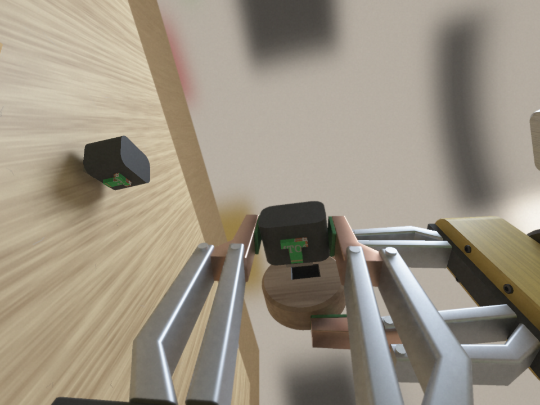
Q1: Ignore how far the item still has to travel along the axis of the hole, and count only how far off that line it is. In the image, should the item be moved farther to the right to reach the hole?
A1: Yes
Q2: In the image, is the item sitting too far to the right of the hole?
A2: No
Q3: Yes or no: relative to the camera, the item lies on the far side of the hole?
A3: No
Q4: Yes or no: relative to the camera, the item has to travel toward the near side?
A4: No
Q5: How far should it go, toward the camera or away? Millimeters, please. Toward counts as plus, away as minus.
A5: -3 mm
